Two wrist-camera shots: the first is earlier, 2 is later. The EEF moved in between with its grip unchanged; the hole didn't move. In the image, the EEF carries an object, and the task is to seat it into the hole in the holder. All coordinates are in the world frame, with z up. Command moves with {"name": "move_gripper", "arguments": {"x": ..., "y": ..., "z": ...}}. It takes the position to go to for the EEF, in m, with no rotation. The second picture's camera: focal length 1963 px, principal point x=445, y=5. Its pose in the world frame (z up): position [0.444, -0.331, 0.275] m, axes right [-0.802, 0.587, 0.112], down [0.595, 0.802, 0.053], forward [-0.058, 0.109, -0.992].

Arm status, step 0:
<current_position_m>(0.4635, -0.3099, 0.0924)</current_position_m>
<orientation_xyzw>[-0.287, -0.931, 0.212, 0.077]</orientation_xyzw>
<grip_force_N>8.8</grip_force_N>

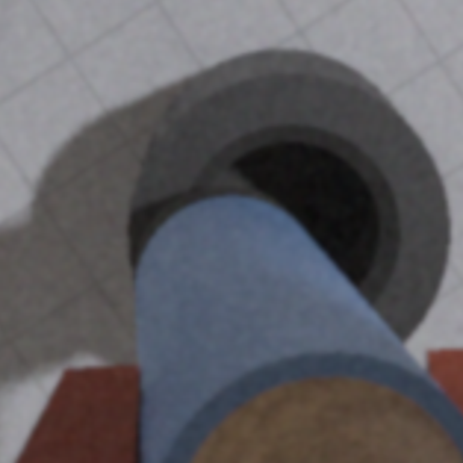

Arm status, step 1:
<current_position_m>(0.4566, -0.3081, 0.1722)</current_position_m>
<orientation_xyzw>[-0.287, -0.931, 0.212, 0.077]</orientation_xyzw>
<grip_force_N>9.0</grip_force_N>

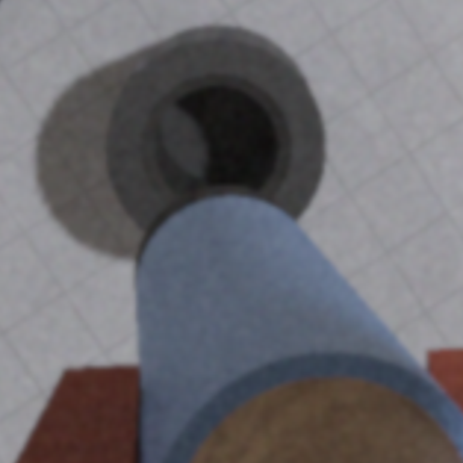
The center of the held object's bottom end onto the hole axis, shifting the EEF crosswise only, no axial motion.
{"name": "move_gripper", "arguments": {"x": 0.4572, "y": -0.3087, "z": 0.1722}}

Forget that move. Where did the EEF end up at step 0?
(0.4635, -0.3099, 0.0924)

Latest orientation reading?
[-0.287, -0.931, 0.212, 0.077]

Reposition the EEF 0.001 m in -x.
{"name": "move_gripper", "arguments": {"x": 0.4556, "y": -0.3081, "z": 0.1722}}
